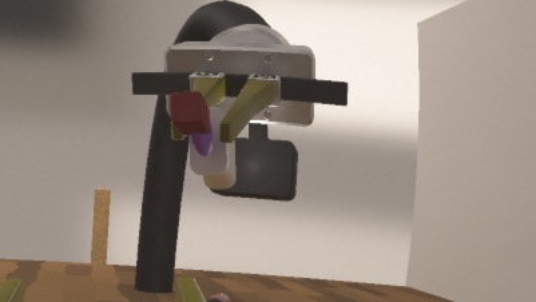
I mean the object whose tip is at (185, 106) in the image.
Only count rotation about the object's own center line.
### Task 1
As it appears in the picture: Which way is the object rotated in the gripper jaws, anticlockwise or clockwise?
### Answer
anticlockwise

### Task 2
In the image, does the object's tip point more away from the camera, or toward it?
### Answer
toward
